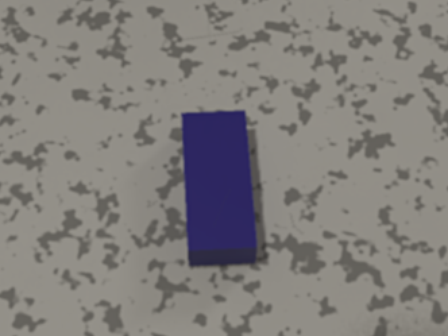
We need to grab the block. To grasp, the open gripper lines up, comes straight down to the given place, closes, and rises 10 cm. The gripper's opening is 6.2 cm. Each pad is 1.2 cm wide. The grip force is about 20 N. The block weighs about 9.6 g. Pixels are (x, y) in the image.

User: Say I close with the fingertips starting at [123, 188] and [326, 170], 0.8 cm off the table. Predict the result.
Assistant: It's held firmly, and lifts cleanly.
